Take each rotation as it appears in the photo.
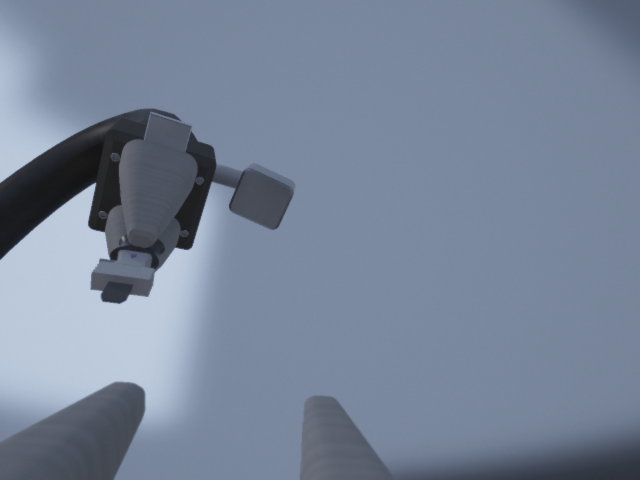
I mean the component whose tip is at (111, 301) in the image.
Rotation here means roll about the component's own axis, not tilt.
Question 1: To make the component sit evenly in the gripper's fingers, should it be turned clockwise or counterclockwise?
Clockwise
